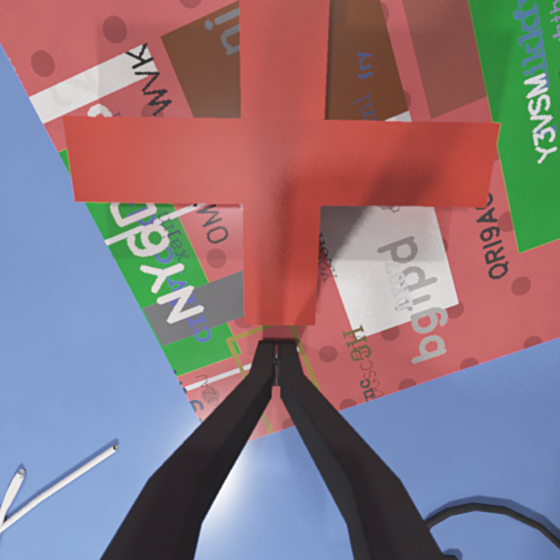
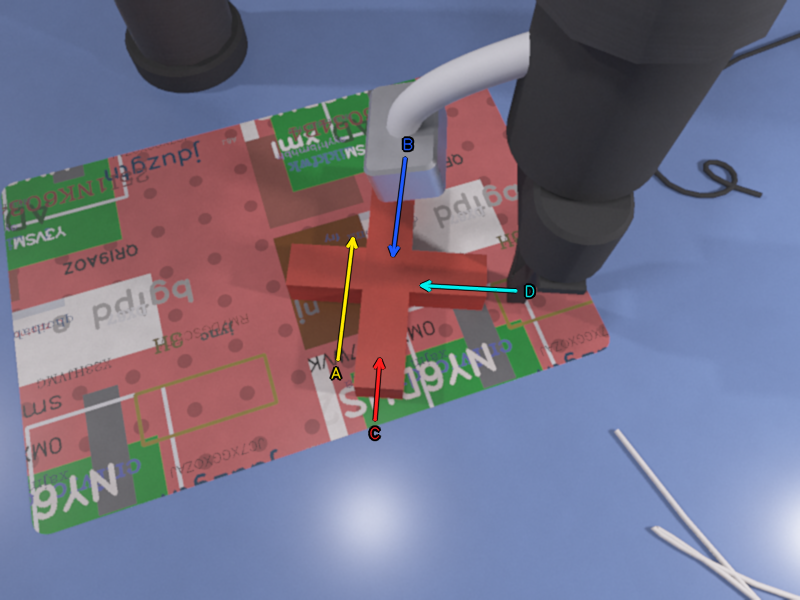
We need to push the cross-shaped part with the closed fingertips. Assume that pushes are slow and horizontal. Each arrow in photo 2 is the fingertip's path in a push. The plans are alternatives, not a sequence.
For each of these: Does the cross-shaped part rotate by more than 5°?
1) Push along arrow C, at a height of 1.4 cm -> No.
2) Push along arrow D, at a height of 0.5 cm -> No.
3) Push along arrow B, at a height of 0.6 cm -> No.
